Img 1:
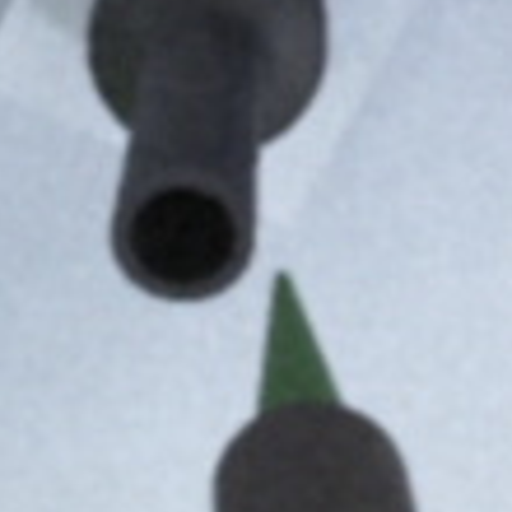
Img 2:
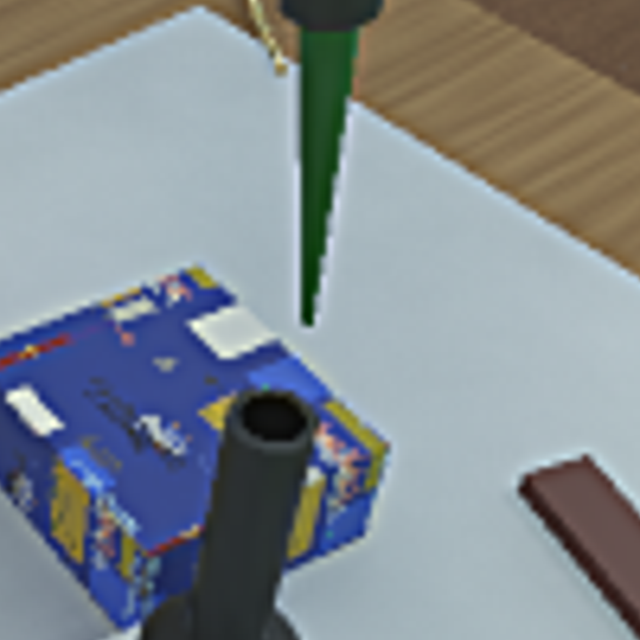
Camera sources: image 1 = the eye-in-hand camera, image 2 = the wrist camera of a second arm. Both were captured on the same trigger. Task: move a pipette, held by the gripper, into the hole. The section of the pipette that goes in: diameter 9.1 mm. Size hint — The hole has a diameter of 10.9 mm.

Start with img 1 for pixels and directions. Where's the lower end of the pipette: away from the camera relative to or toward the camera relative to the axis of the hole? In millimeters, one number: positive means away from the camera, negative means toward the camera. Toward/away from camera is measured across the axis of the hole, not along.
-1.5

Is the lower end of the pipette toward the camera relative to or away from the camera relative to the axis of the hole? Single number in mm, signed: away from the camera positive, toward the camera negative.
-1.5

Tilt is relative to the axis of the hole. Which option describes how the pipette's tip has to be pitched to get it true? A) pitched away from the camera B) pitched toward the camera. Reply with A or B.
B

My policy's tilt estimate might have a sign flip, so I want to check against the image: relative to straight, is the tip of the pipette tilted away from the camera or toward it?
The tip is tilted away from the camera.

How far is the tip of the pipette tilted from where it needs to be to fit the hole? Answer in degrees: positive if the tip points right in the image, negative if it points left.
-2°

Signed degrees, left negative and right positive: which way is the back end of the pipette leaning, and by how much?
+2°

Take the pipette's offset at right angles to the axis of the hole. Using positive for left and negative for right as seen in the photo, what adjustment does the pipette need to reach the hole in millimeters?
+10.0 mm

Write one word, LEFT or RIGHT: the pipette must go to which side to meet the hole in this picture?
LEFT

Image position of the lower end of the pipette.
(282, 279)

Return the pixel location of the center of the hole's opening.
(182, 236)

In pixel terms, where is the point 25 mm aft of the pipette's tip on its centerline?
(293, 366)

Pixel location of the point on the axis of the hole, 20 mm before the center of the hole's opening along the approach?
(172, 324)

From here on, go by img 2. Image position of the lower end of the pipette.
(307, 323)

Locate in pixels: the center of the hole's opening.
(272, 418)

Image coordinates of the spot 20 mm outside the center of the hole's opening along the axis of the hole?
(293, 322)

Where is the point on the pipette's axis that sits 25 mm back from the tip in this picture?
(317, 182)

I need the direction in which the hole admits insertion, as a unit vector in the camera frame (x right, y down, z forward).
[-0.06, 0.67, 0.74]

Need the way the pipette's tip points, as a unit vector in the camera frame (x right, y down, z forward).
[0.04, 0.75, 0.66]

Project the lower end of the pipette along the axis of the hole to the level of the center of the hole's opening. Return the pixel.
(294, 380)

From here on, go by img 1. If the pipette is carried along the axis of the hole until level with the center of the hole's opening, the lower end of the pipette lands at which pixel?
(282, 228)
